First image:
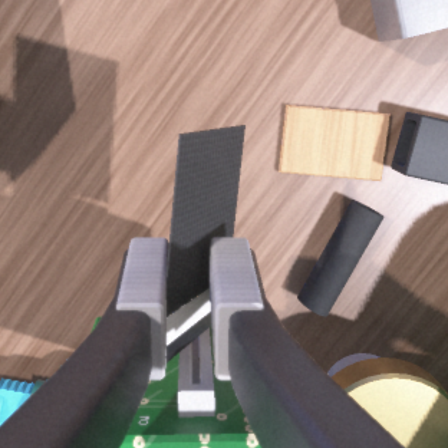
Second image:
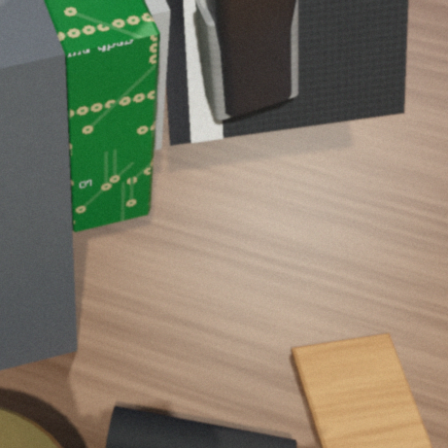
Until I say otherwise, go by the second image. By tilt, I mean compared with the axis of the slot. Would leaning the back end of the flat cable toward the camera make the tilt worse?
Yes

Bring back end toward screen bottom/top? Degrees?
Toward screen top, 5°

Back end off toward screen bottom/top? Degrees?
Toward screen bottom, 5°

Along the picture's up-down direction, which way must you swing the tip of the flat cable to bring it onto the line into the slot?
Downward
